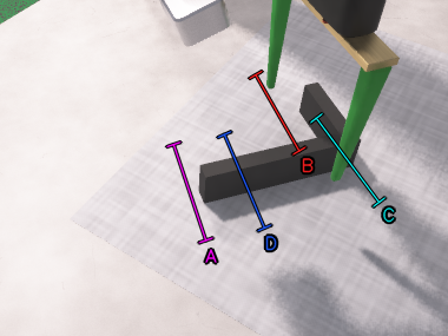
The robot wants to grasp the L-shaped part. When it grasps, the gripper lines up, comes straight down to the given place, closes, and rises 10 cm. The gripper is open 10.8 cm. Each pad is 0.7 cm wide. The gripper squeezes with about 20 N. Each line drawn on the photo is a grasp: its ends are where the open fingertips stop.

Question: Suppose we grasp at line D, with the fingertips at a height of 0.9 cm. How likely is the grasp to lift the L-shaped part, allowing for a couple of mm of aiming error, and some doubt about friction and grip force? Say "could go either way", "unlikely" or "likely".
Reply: likely
